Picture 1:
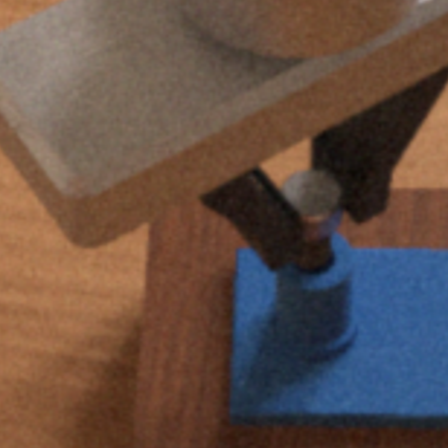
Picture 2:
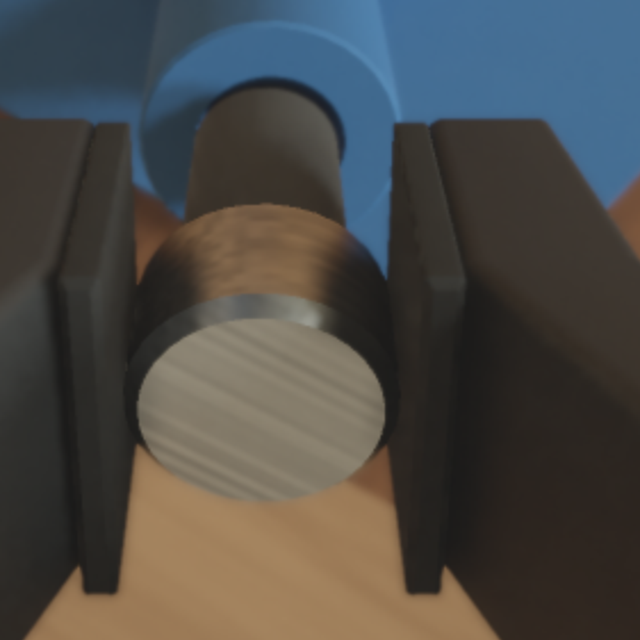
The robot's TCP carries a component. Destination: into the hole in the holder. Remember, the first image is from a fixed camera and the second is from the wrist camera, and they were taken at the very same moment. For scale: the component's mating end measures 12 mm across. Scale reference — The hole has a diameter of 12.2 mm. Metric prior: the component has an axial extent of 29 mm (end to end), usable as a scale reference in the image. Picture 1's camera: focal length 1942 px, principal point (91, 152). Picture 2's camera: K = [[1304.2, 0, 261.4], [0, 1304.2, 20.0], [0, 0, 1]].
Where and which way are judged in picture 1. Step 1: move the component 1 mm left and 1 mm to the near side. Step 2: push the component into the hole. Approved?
No. That move goes the wrong way. Tilt the component's tail end 3° to the far side, pivoting on its tip. Move the component 1 mm right and 1 mm to the near side. Then push it straight in.
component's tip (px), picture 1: (310, 250)
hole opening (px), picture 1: (313, 257)
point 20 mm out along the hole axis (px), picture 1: (312, 214)
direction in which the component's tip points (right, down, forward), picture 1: [0.08, 0.57, 0.82]
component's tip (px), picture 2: (265, 149)
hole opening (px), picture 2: (270, 143)
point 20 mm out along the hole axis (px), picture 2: (272, 294)
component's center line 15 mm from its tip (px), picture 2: (263, 270)
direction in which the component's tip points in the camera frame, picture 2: [0.01, -0.47, 0.88]
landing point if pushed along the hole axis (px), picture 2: (265, 133)
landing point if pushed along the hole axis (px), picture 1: (310, 255)
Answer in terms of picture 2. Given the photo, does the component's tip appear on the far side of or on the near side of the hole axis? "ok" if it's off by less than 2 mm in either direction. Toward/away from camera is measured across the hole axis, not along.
ok
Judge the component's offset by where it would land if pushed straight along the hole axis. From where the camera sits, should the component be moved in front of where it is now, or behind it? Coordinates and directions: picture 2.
behind
